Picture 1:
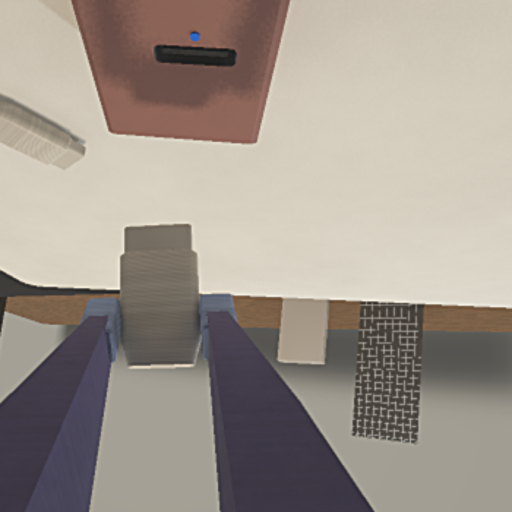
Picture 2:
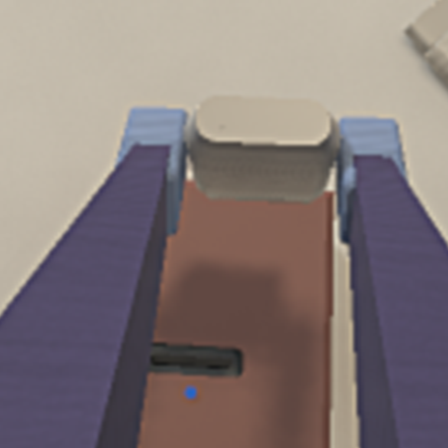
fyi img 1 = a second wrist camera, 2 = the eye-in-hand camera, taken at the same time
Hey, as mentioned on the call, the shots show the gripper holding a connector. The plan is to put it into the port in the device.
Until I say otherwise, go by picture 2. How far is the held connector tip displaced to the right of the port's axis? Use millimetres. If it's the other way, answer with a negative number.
7.3

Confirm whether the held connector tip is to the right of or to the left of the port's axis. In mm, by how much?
7.3 mm right

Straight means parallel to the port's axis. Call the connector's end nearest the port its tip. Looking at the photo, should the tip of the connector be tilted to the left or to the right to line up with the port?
To the left.

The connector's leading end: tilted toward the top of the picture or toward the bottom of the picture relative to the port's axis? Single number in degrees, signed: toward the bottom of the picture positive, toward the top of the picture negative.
0

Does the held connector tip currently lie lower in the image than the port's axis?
No
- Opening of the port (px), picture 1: (194, 55)
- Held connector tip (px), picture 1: (158, 228)
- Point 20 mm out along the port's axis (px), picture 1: (184, 141)
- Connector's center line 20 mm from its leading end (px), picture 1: (159, 302)
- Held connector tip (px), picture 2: (260, 187)
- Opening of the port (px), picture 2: (192, 360)
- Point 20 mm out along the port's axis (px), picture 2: (205, 351)
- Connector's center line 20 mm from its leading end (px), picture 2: (261, 154)
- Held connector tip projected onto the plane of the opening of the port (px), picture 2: (234, 223)
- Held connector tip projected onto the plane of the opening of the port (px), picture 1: (171, 124)

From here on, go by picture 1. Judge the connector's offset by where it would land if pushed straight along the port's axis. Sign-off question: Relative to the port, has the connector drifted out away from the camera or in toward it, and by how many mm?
Out away from the camera, 24.7 mm

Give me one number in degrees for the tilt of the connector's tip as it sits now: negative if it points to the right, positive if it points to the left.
+8°

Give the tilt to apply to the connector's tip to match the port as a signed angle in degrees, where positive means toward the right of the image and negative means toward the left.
+8°
